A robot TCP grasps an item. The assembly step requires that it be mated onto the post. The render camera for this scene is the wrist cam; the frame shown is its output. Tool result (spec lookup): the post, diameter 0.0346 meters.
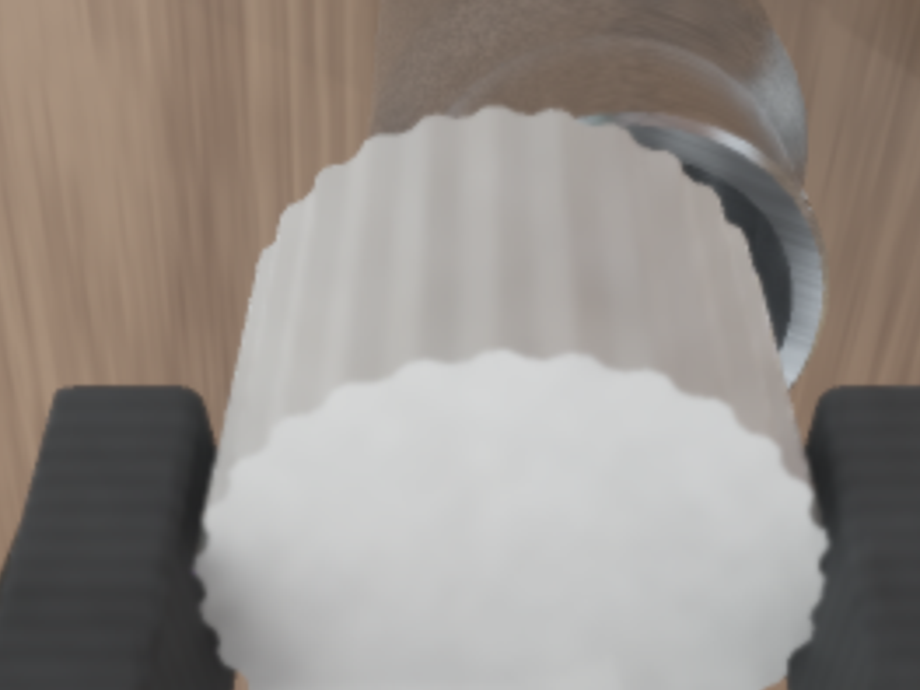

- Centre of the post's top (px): (617, 318)
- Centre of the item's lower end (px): (506, 339)
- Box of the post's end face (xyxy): [412, 125, 821, 478]
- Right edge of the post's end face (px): (822, 288)
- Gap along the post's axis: 1.7 mm
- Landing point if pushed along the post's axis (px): (505, 328)
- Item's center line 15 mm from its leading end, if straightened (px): (515, 453)
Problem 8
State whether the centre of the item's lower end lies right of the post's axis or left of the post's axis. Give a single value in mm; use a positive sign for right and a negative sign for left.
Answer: -9.1
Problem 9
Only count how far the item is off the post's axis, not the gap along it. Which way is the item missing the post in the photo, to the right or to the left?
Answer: It's missing it to the left.
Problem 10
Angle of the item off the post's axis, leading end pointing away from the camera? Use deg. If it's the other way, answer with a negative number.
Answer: -4
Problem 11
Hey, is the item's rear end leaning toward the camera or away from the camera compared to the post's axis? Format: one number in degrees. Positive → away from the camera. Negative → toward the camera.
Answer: 4
